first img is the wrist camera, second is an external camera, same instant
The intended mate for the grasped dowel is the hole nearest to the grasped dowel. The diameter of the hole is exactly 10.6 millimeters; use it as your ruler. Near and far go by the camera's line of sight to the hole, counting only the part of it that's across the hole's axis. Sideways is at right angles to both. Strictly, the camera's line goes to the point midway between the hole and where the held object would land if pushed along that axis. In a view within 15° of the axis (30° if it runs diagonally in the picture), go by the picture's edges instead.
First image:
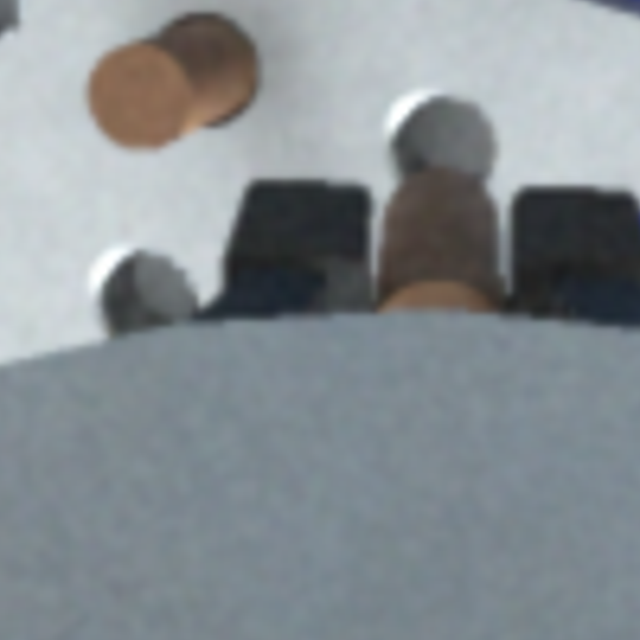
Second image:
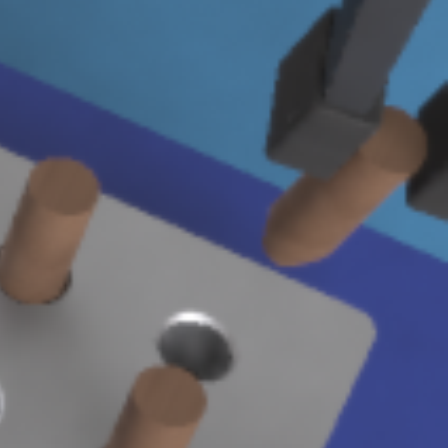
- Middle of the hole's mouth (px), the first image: (440, 148)
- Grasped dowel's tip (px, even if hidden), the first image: (441, 202)
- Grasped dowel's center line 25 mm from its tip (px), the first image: (439, 302)
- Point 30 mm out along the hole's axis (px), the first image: (382, 201)
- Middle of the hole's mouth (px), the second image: (196, 347)
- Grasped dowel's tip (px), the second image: (283, 246)
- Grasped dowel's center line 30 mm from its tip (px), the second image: (378, 151)
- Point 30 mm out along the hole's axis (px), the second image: (251, 229)
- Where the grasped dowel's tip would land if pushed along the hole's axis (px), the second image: (231, 356)
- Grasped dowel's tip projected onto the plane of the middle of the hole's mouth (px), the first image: (488, 151)
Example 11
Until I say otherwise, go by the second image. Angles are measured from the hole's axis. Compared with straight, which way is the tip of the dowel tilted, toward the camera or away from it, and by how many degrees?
Away from the camera, 5°
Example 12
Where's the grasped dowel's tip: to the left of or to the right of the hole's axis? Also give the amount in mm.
Right, 5 mm
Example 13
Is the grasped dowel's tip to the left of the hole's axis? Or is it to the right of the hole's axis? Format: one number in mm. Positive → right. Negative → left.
5
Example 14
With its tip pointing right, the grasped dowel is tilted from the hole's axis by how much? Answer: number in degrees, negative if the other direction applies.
-11
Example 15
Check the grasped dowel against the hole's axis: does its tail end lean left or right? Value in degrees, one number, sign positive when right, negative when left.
11
